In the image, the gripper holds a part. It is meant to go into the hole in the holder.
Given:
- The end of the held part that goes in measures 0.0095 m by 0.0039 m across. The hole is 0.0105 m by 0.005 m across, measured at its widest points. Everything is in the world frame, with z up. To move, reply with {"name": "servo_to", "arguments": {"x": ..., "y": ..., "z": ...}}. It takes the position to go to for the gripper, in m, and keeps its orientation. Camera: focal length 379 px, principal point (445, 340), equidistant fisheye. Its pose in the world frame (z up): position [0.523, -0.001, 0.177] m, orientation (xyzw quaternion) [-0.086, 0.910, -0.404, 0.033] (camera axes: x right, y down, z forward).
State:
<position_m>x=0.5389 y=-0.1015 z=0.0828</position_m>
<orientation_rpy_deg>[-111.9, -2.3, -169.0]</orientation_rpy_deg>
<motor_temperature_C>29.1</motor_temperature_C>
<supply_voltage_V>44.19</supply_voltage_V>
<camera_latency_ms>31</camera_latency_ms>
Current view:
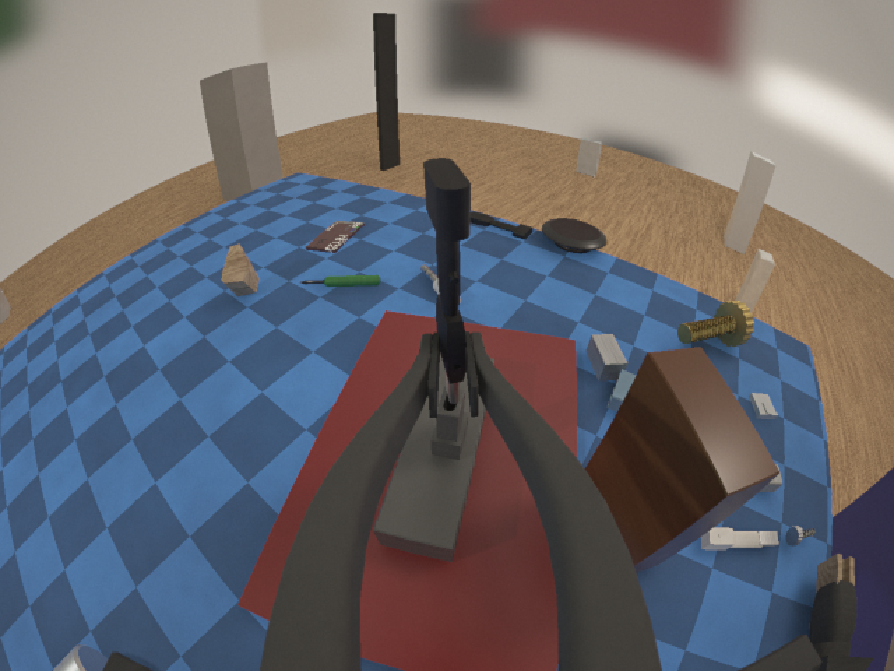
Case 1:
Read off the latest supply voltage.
44.19 V
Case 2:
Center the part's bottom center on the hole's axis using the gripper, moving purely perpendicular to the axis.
{"name": "servo_to", "arguments": {"x": 0.5390, "y": -0.0988, "z": 0.0828}}
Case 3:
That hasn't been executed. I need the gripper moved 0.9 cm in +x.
{"name": "servo_to", "arguments": {"x": 0.5479, "y": -0.1015, "z": 0.0828}}
